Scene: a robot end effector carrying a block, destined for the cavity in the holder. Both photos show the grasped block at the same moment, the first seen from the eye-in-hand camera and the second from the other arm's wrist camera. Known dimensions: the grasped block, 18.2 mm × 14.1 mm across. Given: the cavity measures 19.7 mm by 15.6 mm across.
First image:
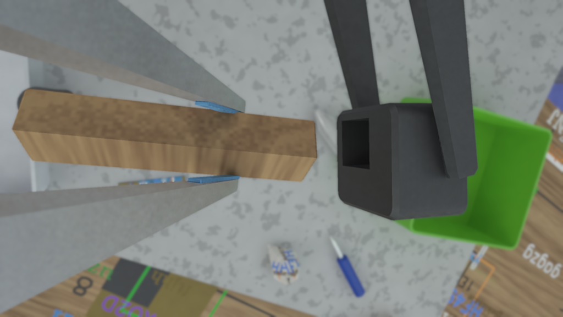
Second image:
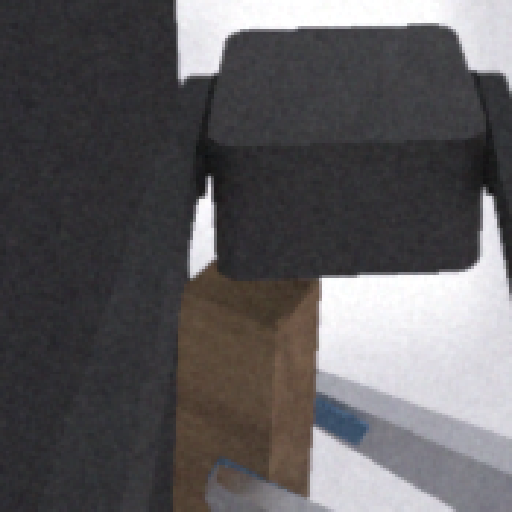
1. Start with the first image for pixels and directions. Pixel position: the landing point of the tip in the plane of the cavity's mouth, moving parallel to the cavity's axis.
[340, 151]
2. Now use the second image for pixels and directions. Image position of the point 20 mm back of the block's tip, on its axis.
[247, 391]
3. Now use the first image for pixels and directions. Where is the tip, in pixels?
[309, 152]
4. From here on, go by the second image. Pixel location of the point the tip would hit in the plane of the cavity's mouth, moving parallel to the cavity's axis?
[250, 219]
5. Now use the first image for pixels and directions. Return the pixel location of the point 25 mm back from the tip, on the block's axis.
[236, 145]
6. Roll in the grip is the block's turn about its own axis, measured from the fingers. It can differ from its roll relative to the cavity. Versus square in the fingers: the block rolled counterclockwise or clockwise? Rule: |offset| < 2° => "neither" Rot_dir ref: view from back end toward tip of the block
Counterclockwise
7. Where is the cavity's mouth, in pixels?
[354, 143]
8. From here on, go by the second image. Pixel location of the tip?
[252, 280]
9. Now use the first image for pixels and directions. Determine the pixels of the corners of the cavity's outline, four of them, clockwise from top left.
[341, 120], [368, 117], [369, 169], [342, 165]
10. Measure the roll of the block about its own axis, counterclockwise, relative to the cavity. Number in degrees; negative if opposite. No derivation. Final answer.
+30
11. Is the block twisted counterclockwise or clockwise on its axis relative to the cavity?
Counterclockwise
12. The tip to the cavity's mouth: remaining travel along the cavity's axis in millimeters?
12 mm
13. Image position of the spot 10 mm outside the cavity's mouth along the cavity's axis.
[326, 144]
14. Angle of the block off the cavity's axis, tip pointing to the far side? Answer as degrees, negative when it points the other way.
-4
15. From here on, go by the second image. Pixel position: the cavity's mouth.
[321, 229]
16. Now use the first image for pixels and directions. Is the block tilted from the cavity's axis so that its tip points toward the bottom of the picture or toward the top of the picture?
Down
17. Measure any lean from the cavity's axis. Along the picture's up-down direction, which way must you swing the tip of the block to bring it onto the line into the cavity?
Upward
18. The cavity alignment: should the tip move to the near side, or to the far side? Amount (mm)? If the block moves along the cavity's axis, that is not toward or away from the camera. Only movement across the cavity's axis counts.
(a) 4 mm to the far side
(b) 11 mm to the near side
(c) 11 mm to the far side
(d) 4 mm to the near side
b
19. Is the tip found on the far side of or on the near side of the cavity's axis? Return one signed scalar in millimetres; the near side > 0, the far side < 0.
-11
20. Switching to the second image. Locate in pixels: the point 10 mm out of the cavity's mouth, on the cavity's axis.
[322, 282]
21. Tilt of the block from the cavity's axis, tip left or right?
Right
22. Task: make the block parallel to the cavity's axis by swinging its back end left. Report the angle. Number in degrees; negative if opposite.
-5
